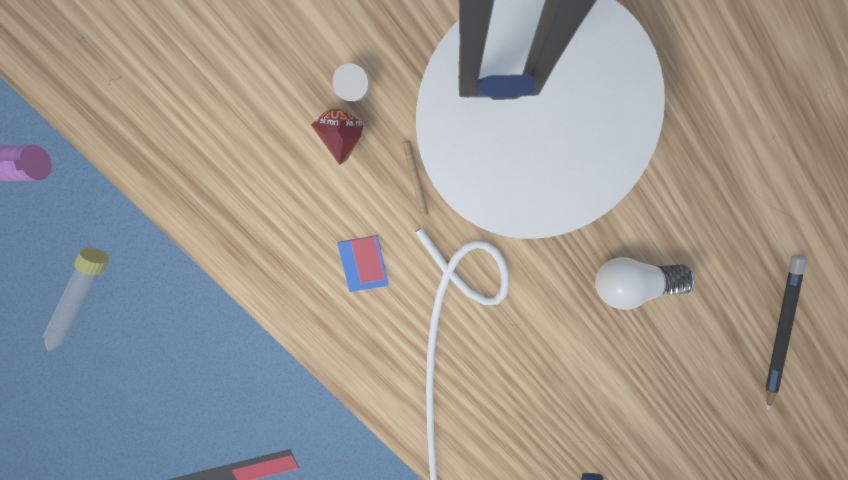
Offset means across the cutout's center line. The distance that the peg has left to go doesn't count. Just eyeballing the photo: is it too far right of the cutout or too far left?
It's too far left.
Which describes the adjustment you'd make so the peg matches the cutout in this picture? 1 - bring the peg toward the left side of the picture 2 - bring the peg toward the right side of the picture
2
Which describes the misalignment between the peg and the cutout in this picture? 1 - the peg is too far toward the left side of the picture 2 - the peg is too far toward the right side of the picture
1
